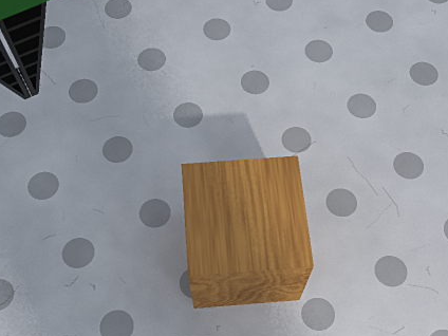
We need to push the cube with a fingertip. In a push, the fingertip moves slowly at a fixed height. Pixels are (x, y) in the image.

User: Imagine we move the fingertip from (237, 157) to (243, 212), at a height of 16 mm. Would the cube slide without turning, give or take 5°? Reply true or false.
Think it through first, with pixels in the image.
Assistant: In the image, it goes mostly down.
The center of mass is at (243, 235). Projected to the push's height, it's at (242, 244).
The push's line passes through the center of mass.
Pushing down, through the center of mass, slides it with almost no turn.
Answer: true
